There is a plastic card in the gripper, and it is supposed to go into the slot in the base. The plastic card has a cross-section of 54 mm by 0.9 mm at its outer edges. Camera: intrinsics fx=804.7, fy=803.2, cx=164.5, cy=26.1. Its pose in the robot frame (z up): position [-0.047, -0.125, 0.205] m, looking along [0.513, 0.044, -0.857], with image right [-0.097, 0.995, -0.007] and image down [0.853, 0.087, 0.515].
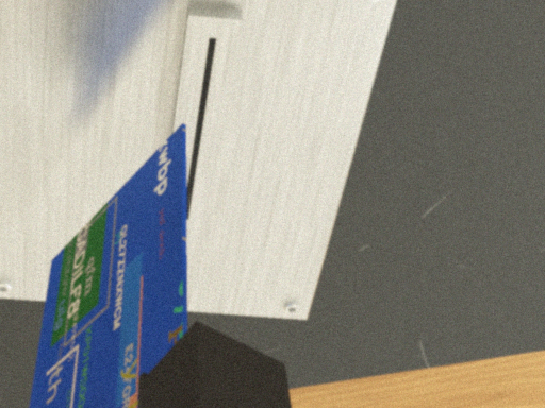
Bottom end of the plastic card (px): [113, 197]
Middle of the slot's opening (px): [198, 135]
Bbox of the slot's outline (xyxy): [182, 40, 216, 217]
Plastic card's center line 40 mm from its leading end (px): [97, 378]
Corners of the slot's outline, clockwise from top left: [208, 40], [216, 40], [188, 217], [182, 217]
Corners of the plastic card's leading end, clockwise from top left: [178, 126], [182, 128], [57, 258], [54, 256]
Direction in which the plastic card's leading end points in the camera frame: [0.02, -0.62, 0.78]
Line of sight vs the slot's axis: 39°
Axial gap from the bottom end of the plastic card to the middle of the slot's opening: 22.0 mm
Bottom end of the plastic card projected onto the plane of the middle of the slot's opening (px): [119, 132]
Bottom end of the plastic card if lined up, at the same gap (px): [201, 200]
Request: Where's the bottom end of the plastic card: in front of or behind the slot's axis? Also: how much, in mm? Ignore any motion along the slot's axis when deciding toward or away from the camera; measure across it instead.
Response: In front, 0.4 mm
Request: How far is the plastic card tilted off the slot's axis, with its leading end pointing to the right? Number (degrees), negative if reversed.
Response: 0
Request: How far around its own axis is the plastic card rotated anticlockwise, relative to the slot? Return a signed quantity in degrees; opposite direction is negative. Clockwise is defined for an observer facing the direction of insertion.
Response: -28
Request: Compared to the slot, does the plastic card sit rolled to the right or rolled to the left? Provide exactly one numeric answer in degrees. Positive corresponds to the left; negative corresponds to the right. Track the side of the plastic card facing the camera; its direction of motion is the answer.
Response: -28
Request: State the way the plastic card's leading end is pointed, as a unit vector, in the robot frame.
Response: [-0.13, 0.00, -0.99]
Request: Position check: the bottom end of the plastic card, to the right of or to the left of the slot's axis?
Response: Left
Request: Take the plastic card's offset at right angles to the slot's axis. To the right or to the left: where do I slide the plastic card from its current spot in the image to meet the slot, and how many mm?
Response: To the right, 18.7 mm
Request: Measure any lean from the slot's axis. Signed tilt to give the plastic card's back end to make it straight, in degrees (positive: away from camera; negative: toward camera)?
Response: -7°
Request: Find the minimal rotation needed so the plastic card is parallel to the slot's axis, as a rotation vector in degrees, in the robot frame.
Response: [0, -7, 0]
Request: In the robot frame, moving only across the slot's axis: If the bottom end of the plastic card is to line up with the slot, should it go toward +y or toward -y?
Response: +y
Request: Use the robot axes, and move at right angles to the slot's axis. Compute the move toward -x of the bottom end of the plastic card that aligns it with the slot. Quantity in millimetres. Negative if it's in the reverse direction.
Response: 1.0
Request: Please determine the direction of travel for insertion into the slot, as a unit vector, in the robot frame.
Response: [0.00, 0.00, -1.00]
